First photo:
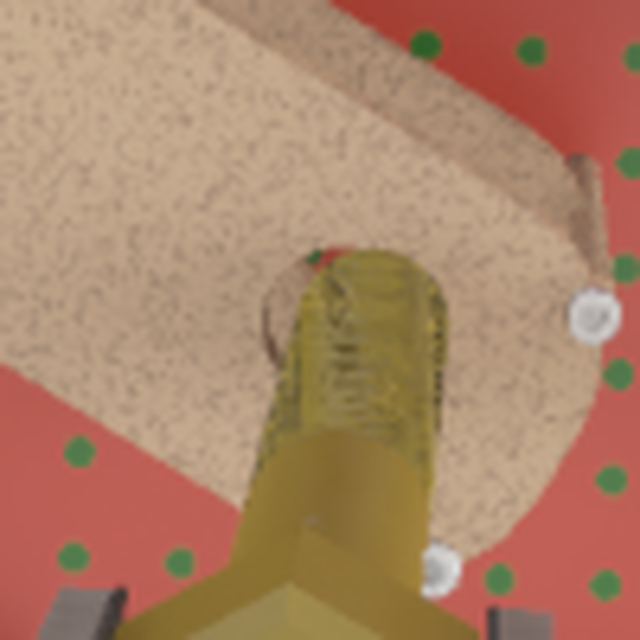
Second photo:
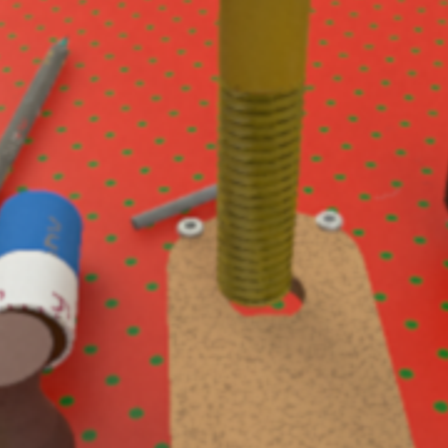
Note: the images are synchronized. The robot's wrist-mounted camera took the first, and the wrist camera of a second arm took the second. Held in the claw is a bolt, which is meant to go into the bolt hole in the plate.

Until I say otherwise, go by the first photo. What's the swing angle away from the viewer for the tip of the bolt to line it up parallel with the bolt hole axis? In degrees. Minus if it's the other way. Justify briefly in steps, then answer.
Tip at (373,319)
50 mm back along its center line: (336,521)
If it were straight, that would be at (336,505)
The difference has a component of 15.6 px away from the viewer
At about 11.99 px/mm, that's 15.6 / 11.99 = 1.3 mm
Its rear end leans asin(1.3 / 50) = 1° that way, so its tip points toward the viewer
So: 1

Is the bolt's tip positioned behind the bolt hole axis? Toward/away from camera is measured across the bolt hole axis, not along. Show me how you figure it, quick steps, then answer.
The first photo: tip at (373,319), bolt hole at (340,324)
The second photo: tip at (253,284), bolt hole at (266,293)
Let g be the gap along the axis, d the offset away from the first photo's camera, and s the offset to the right in the first photo
s ≈ 3.3 mm
In the first photo it looks -1.2 mm out along the axis: 0.31 g + 0.95 d - 0.02 s = -1.2
In the second photo it looks 1.9 mm out along the axis: 0.73 g + 0.3 d + 0.61 s = 1.9
Solving: g = 0.4 mm, d = -1.3 mm
So: No
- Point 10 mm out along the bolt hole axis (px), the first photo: (332,355)
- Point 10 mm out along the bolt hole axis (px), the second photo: (267,256)
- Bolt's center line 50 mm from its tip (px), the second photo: (261,70)
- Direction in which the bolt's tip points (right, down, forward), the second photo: [0.01, 0.79, 0.61]
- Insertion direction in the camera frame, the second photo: [0.03, 0.78, 0.62]
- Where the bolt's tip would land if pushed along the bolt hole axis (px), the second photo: (253,285)
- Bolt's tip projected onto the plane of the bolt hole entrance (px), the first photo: (373,318)

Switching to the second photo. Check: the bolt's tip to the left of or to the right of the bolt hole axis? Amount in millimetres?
Left, 2.6 mm

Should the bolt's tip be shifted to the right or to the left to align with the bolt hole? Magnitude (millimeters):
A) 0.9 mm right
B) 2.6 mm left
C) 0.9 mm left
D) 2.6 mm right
D

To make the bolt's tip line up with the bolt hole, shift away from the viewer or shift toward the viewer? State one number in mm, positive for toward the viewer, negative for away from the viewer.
2.4

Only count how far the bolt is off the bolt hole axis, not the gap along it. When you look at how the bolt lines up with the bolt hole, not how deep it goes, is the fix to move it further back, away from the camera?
No

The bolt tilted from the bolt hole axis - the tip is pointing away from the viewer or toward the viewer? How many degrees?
Toward, 1°
